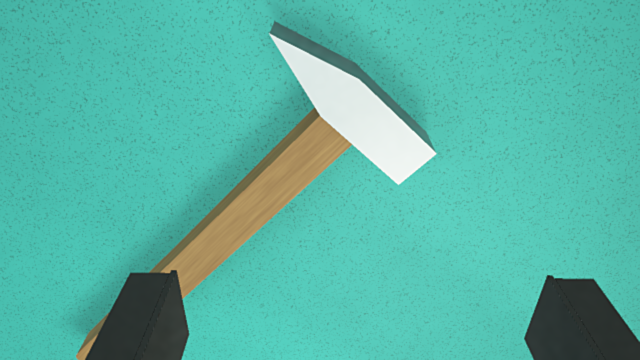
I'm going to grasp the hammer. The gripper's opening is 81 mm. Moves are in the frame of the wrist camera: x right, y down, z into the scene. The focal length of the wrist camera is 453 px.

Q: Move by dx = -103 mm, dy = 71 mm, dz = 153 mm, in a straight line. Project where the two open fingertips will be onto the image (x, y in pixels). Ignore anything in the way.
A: [83, 354] and [226, 356]

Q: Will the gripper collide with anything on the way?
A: No

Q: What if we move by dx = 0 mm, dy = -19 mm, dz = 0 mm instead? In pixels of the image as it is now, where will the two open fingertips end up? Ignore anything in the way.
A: [181, 221] and [532, 226]

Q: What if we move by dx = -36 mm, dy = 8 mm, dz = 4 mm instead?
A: [35, 333] and [374, 338]

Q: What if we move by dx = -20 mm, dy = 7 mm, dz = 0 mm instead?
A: [95, 334] and [446, 339]
